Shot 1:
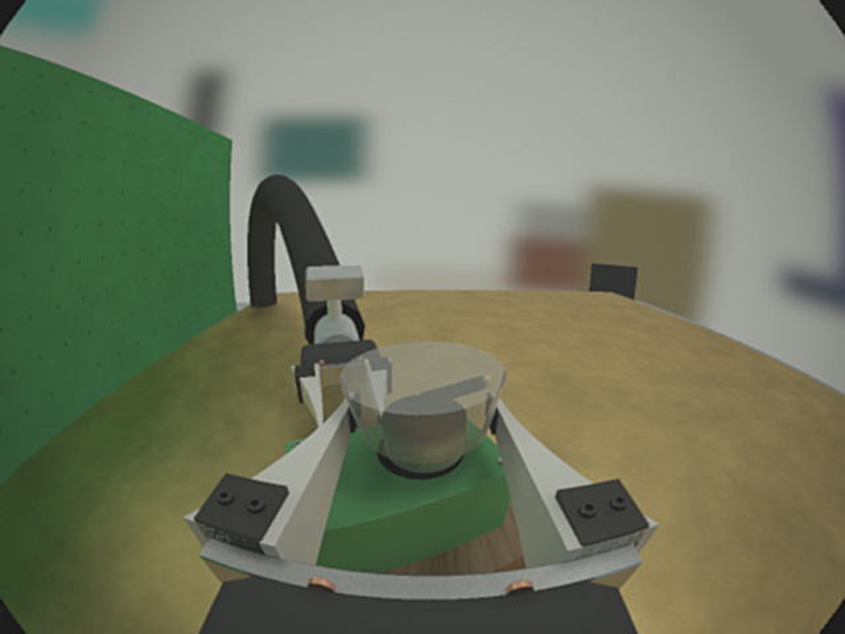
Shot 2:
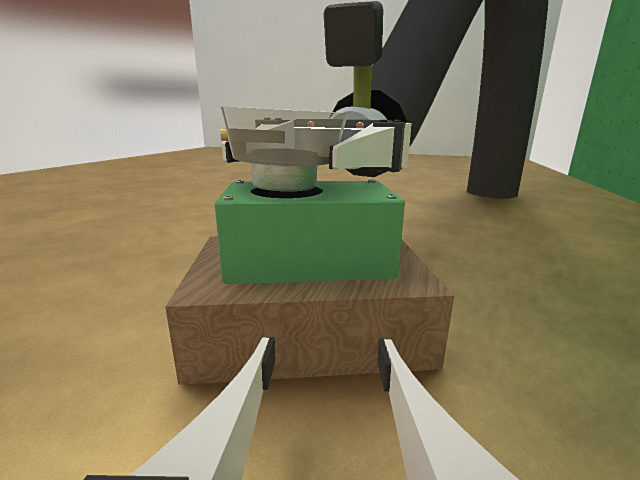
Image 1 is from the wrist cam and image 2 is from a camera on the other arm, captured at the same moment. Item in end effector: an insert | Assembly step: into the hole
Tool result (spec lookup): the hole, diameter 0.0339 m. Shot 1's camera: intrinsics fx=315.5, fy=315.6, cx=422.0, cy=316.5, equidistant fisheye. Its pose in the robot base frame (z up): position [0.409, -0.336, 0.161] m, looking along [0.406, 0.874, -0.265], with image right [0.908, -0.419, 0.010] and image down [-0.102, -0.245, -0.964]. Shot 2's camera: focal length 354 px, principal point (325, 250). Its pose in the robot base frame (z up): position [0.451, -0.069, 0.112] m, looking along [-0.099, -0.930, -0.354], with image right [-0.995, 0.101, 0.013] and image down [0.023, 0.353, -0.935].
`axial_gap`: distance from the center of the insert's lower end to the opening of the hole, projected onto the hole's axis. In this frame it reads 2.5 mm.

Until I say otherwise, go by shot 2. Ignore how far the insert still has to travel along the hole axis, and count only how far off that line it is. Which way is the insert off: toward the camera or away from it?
Away from the camera, 2 mm.

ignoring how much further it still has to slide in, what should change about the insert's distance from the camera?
make it closer
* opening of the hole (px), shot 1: (420, 449)
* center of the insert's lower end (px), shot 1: (425, 447)
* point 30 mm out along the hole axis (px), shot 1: (420, 386)
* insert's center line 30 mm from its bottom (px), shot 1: (423, 381)
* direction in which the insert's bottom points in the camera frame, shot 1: [0.03, 0.96, 0.26]
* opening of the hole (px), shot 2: (287, 190)
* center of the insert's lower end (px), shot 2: (284, 184)
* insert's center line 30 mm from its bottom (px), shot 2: (285, 120)
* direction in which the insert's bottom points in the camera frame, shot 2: [-0.05, 0.93, 0.37]
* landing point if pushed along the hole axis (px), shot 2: (284, 189)
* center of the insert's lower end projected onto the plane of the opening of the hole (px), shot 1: (425, 451)
